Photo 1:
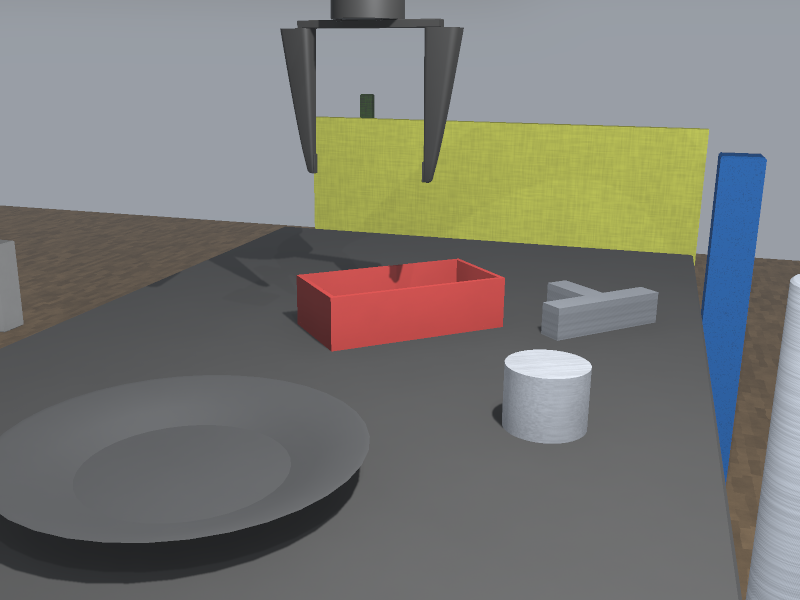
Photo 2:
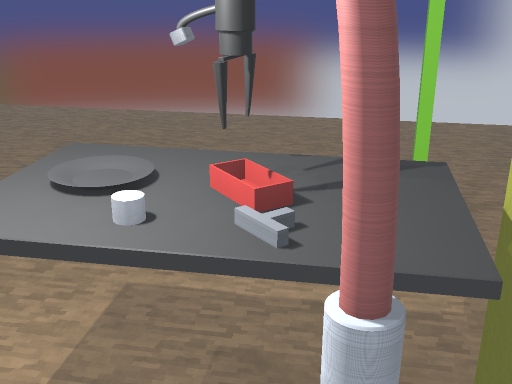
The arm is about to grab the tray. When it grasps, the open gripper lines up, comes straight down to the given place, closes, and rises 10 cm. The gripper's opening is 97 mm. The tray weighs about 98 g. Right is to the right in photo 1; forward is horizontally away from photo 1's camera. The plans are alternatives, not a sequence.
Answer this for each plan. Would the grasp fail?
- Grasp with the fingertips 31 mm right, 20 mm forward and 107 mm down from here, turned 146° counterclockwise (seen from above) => No
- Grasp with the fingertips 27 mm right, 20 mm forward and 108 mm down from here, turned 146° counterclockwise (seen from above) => No
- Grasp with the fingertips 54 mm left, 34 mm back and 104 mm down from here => Yes
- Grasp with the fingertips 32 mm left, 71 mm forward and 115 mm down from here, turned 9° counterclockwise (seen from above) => Yes
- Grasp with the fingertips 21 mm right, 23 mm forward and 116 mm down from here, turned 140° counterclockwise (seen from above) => No
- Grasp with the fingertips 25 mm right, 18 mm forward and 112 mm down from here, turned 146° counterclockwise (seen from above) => No
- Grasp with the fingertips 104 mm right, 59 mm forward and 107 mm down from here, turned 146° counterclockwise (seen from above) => Yes
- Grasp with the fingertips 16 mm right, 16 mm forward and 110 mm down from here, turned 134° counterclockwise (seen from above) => No
